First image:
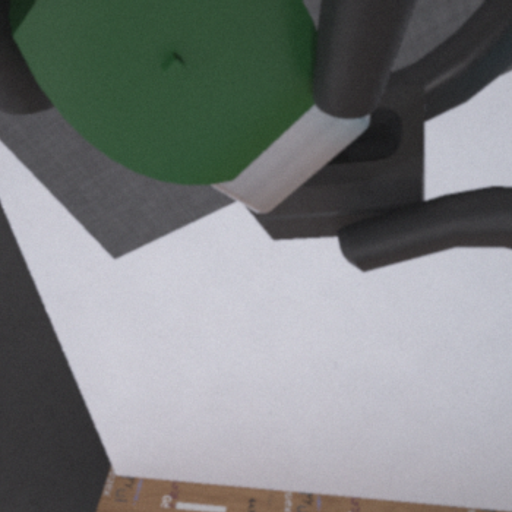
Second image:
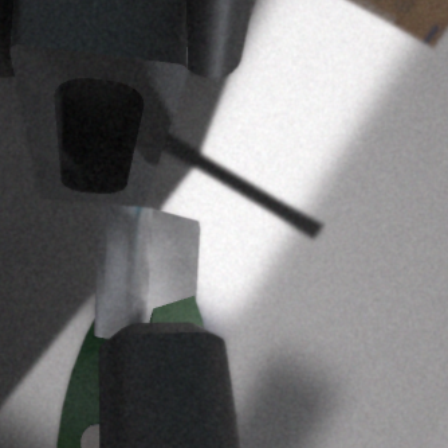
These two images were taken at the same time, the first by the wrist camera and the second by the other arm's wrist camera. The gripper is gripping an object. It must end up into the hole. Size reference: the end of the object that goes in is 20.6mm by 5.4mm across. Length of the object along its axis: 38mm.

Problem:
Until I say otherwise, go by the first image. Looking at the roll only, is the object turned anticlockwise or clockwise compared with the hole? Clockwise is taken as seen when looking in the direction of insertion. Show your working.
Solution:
Across its tip, its midline runs from (257, 204) to (365, 109)
Matched to the hole, that would run from (252, 176) to (373, 140)
So it's rolled about 29° anticlockwise
=> anticlockwise
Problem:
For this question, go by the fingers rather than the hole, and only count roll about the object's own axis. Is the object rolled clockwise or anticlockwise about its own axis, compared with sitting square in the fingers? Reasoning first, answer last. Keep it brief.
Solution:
Across its tip, its midline runs from (257, 204) to (365, 109)
Square in the fingers, that would run from (252, 180) to (373, 136)
So it's rolled about 25° anticlockwise
=> anticlockwise
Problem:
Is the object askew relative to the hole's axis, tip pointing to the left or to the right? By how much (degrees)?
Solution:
17° right
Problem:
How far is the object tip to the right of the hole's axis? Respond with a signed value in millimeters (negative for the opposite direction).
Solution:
-3.0
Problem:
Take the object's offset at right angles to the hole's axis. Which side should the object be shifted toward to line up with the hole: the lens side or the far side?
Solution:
the far side
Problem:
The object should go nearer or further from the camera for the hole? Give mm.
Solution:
Further, 6.2 mm.
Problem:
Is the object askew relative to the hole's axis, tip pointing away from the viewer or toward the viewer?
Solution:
toward
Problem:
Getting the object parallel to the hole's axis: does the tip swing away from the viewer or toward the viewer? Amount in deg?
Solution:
8° away
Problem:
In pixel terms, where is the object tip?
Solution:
(308, 159)
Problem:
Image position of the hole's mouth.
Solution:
(323, 140)
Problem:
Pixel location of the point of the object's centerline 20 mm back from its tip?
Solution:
(210, 77)
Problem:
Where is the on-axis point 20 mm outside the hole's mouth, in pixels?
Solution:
(290, 50)
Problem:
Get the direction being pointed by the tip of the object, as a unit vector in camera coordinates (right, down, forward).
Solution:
[0.59, 0.15, 0.80]
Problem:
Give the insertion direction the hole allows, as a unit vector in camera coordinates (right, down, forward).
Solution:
[0.29, 0.14, 0.95]
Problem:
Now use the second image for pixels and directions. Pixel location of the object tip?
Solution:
(158, 214)
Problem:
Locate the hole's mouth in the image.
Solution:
(96, 148)
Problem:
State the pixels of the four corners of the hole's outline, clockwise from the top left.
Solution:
(52, 74), (148, 85), (124, 195), (62, 191)
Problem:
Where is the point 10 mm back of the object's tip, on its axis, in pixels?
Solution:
(153, 303)
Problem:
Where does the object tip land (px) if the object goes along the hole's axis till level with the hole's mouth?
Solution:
(157, 155)
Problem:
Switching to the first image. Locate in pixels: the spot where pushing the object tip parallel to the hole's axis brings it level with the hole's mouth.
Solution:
(318, 182)
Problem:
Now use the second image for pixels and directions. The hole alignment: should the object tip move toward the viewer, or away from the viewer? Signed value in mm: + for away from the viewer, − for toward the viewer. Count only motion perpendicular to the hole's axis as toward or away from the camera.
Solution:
-1.1
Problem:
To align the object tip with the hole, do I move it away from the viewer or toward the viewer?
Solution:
toward
